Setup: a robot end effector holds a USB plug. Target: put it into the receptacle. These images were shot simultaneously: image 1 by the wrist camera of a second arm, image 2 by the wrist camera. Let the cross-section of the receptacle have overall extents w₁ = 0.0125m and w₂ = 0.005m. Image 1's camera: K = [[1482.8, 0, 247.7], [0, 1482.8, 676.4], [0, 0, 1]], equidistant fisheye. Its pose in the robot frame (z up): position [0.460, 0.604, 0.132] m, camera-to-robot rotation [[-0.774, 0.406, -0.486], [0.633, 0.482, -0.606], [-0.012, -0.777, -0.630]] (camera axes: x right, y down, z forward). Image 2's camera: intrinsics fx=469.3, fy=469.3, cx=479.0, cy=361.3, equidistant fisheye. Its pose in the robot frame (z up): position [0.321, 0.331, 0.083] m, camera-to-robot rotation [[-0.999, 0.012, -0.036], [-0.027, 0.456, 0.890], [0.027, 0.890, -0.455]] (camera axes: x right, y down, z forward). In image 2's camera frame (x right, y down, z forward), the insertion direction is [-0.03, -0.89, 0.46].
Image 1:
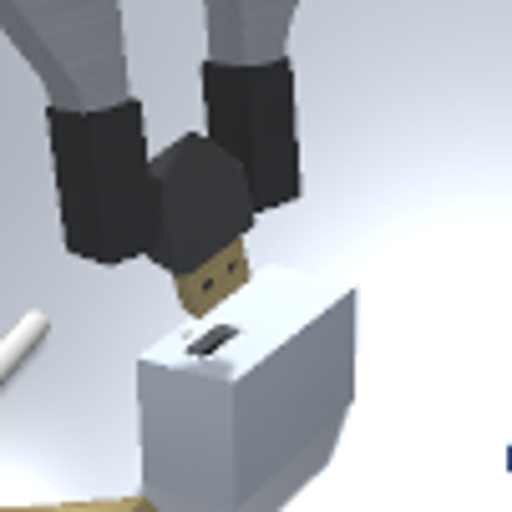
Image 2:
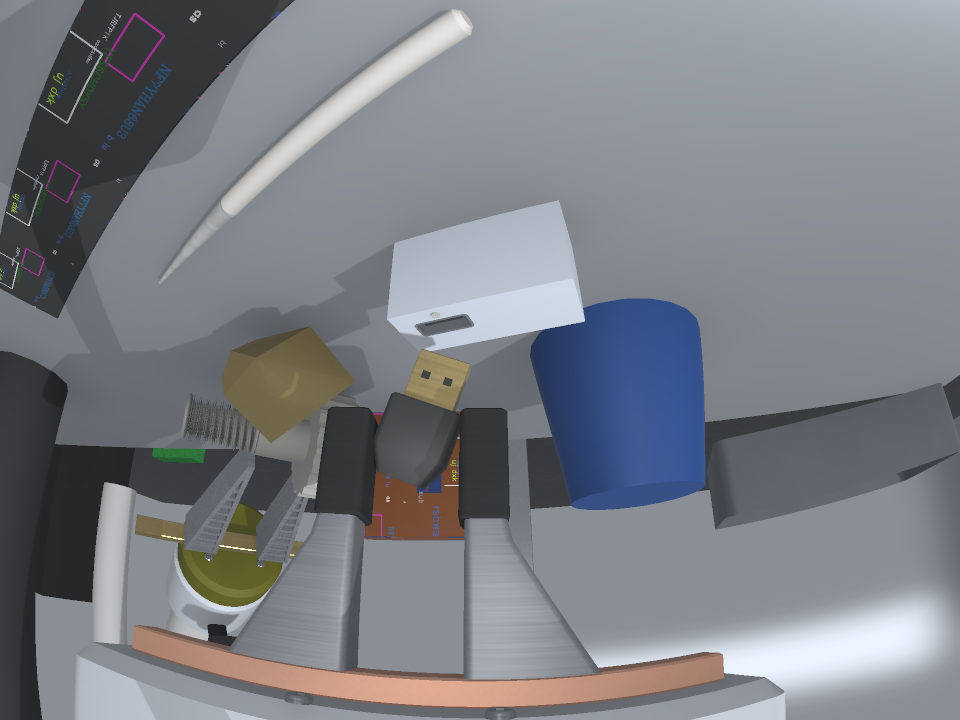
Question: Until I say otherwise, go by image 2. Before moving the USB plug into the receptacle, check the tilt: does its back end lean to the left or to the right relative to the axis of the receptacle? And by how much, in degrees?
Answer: 19.6° left
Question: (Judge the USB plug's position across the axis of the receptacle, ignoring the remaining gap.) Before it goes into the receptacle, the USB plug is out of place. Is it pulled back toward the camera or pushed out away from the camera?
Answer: Pushed out
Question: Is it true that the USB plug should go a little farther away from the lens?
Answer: No
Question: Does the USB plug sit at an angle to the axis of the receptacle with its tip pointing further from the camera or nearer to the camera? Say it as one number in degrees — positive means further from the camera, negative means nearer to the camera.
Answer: -10.3
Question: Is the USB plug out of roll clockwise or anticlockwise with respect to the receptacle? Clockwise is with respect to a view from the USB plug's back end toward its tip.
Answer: Clockwise
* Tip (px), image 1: (217, 294)
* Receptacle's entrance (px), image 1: (212, 340)
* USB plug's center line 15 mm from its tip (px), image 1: (198, 227)
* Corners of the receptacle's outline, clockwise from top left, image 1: (180, 352), (219, 323), (244, 329), (206, 358)
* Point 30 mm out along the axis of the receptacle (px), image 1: (208, 170)
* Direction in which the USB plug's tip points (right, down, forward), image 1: [0.18, 0.51, 0.84]
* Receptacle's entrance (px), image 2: (444, 325)
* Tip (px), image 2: (446, 358)
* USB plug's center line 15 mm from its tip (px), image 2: (423, 418)
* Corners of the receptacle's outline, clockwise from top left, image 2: (416, 325), (465, 314), (472, 325), (425, 335)
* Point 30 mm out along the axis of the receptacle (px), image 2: (443, 446)
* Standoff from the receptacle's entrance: 8.6 mm
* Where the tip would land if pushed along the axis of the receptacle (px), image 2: (446, 327)
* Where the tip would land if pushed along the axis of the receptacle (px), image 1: (218, 341)
